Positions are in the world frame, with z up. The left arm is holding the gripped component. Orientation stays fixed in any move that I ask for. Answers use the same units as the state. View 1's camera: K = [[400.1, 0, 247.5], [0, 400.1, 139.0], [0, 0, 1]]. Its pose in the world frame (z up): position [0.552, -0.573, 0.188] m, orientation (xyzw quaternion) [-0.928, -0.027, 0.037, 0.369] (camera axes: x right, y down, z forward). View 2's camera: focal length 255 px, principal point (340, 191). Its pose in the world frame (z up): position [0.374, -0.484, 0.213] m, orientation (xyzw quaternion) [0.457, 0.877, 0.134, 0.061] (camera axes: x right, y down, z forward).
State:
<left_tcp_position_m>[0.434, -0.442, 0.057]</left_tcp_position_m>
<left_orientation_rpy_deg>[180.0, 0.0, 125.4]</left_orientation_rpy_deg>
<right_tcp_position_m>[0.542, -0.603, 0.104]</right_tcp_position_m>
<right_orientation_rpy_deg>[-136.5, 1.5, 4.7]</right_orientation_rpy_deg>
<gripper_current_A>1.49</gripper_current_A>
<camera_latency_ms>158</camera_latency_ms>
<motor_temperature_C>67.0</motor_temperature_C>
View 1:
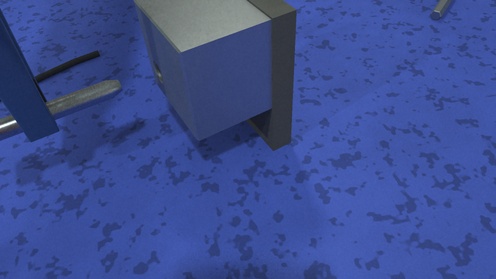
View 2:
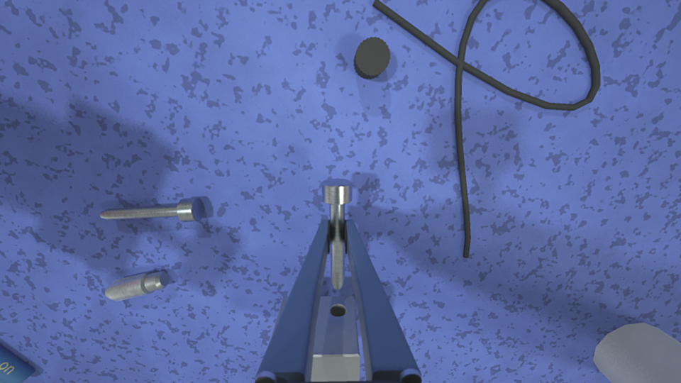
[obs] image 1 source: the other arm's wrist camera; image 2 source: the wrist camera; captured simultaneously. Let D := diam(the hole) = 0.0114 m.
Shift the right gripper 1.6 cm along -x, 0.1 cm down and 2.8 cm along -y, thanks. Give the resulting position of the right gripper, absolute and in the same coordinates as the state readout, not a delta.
[0.526, -0.631, 0.103]

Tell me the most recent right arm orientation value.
[-136.5, 1.5, 4.7]
